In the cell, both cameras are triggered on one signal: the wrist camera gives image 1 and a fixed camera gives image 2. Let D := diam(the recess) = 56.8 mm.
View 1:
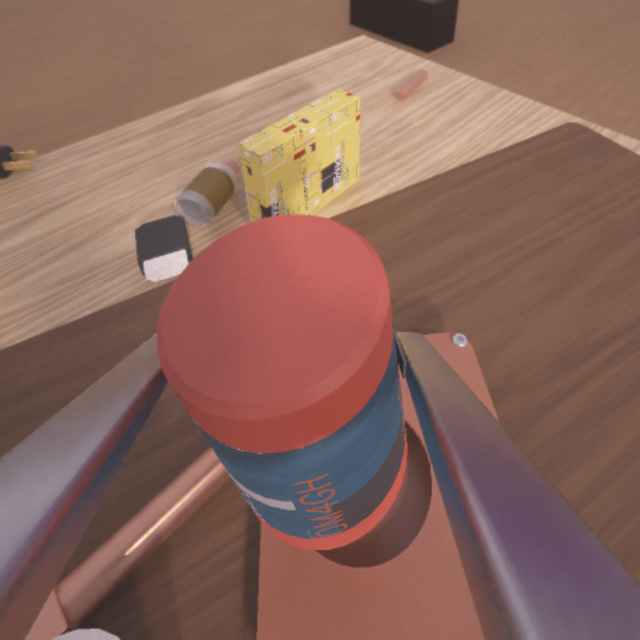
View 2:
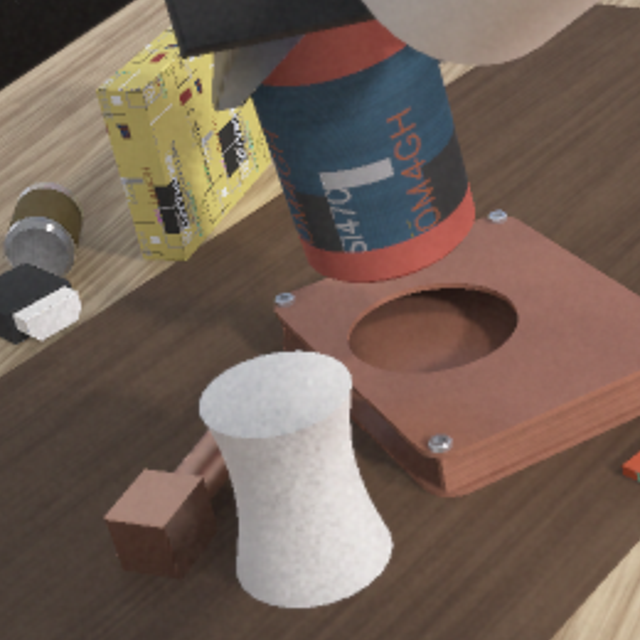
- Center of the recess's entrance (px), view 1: [358, 472]
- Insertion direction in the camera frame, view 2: [0.15, 0.79, 0.60]
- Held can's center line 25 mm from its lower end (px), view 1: [312, 409]
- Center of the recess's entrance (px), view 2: [432, 325]
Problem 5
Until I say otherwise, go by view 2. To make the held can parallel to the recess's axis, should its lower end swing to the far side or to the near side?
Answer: Near side
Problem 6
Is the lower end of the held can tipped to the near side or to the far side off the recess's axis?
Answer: Far side
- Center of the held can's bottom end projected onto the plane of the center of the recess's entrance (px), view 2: [410, 347]
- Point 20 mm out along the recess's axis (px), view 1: [358, 447]
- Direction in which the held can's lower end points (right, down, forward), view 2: [0.24, 0.73, 0.64]
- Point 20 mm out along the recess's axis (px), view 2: [423, 272]
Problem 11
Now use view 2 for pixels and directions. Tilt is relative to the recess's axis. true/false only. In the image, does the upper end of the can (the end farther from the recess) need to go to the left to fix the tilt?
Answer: false
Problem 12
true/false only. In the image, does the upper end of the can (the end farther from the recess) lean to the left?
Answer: true
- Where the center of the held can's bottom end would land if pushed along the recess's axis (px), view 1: [328, 497]
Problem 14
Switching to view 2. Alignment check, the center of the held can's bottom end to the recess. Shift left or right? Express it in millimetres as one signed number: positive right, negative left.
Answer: 8.2
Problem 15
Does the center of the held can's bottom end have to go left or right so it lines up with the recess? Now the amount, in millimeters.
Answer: 8.2 mm right
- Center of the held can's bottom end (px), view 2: [391, 235]
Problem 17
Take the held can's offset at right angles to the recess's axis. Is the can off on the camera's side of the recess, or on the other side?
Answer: the camera's side
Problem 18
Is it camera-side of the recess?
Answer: Yes.
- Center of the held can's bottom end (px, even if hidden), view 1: [325, 446]
